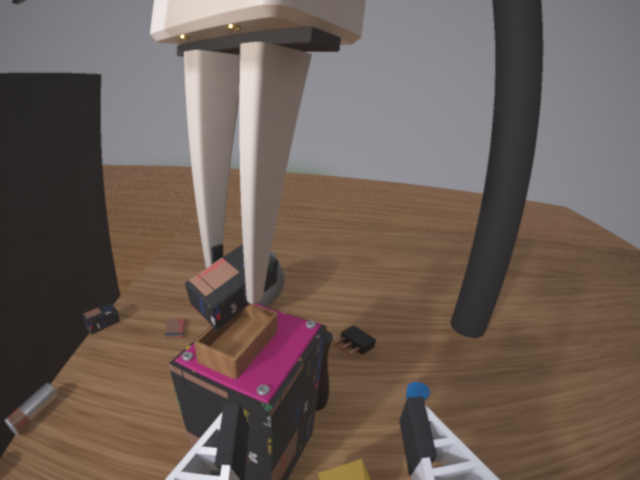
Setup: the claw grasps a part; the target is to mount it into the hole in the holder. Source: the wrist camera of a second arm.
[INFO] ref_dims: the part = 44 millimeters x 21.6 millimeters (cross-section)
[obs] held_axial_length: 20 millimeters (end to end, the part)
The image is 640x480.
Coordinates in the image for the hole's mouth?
(238,326)

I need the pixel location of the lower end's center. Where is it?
(234,295)

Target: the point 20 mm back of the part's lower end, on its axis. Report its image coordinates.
(232,271)

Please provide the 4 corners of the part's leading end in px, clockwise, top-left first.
(193,306), (250,265), (274,284), (217,329)

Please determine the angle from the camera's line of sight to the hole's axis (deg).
52 degrees

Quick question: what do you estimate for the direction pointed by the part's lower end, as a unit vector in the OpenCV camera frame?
[-0.12, 0.73, 0.67]

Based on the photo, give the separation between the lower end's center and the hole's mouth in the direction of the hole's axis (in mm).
22.1 mm

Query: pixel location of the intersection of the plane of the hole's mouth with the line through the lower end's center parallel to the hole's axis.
(236,327)

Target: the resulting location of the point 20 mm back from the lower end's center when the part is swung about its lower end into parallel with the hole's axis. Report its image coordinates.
(233,262)

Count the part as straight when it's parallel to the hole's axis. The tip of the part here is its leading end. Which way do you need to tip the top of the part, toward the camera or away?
away

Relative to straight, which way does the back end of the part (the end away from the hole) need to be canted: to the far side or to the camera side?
Far side

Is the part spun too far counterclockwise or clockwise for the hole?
Clockwise

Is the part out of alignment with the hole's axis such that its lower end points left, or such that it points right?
right

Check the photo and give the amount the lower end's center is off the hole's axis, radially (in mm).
1.2 mm
